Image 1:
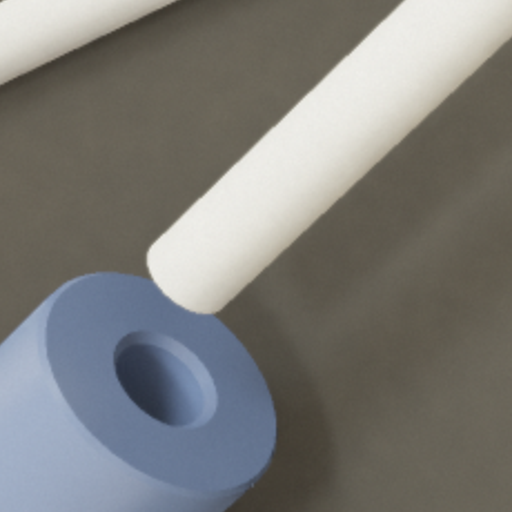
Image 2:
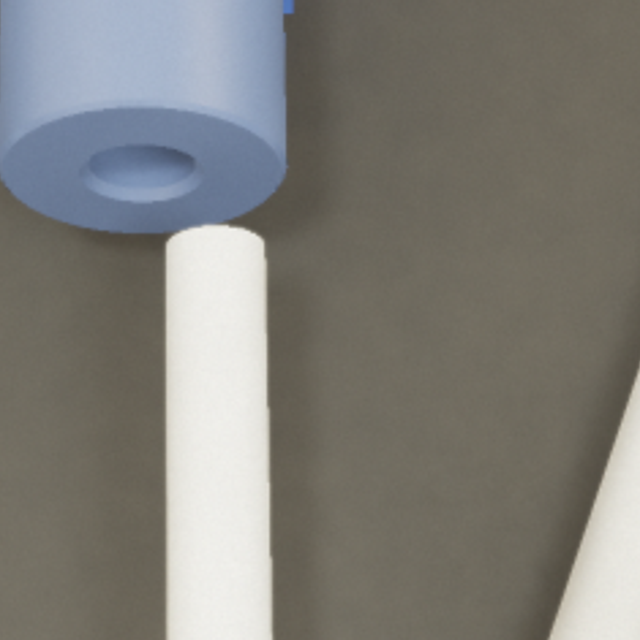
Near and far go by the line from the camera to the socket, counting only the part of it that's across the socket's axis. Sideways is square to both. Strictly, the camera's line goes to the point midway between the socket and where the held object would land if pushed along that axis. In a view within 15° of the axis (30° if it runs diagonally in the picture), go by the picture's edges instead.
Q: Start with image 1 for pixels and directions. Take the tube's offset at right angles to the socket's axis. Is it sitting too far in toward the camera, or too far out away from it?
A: Too far out away from it

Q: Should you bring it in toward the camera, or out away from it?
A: In toward the camera

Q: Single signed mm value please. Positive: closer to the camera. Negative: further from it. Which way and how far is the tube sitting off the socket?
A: -3

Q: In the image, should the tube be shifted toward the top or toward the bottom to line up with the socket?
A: Toward the bottom
